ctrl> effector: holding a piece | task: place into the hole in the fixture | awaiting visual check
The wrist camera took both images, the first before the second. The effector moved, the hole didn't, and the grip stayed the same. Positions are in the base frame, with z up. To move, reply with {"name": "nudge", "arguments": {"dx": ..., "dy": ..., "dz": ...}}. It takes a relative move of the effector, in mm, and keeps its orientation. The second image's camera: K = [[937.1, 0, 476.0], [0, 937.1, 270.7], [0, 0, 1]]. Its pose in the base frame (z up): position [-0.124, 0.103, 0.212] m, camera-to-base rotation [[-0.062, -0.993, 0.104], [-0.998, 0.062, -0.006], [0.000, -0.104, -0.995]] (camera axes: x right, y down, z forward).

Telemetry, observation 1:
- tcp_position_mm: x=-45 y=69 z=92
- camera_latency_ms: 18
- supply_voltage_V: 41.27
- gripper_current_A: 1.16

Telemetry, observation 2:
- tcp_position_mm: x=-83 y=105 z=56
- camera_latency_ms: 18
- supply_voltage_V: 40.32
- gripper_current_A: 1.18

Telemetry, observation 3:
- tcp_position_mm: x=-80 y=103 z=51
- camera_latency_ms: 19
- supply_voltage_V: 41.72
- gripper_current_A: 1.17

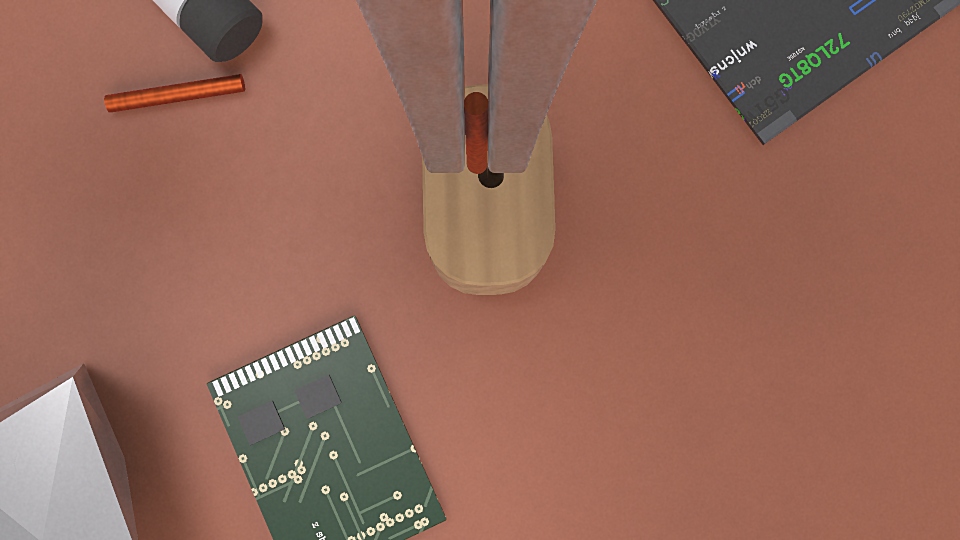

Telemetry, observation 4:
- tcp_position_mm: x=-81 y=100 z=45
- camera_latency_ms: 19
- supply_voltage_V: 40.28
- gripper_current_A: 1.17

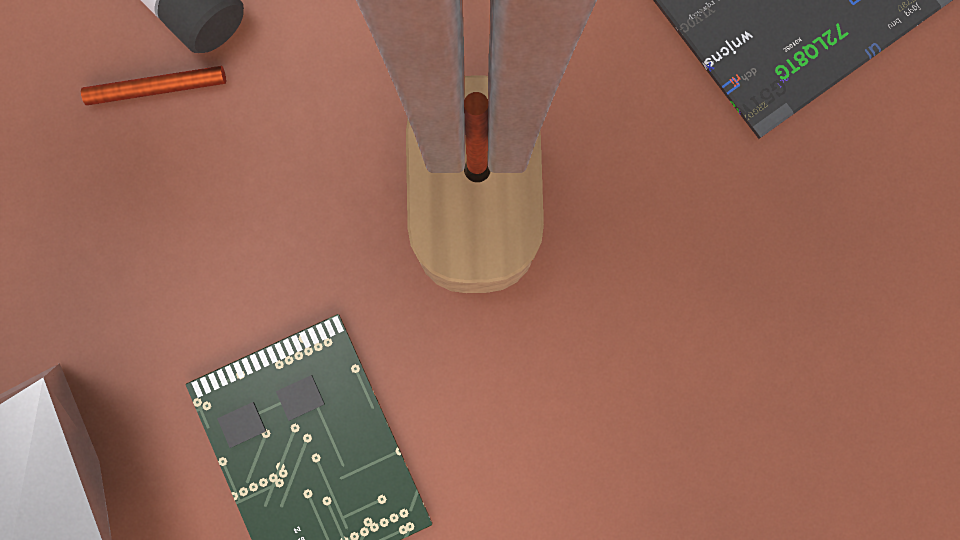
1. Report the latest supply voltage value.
40.28 V
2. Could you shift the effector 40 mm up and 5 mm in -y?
{"name": "nudge", "arguments": {"dx": 0, "dy": -5, "dz": 40}}
